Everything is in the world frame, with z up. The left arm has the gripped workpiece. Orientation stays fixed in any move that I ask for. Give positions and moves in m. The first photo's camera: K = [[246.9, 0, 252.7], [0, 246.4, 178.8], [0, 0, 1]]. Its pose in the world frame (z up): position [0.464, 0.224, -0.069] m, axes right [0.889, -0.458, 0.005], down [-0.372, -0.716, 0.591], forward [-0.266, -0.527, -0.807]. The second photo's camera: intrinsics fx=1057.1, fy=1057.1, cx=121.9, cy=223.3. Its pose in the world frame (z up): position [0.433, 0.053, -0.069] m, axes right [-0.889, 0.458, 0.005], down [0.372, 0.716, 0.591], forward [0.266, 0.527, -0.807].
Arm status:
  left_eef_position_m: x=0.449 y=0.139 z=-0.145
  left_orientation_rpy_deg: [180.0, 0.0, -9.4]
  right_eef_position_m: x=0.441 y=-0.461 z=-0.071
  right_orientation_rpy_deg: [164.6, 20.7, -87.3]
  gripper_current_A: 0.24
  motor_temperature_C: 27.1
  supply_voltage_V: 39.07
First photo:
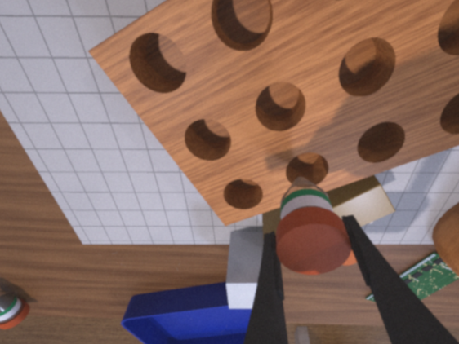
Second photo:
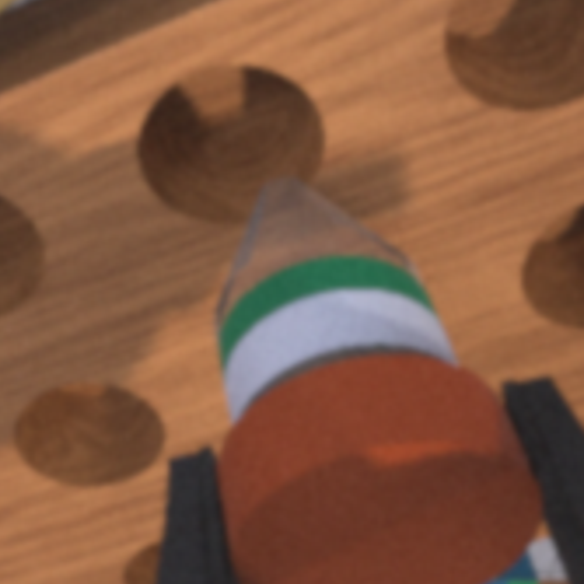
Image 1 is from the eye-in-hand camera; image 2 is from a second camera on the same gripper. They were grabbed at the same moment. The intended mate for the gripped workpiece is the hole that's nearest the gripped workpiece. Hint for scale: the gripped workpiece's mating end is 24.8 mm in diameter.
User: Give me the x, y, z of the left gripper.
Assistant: x=0.449 y=0.139 z=-0.145
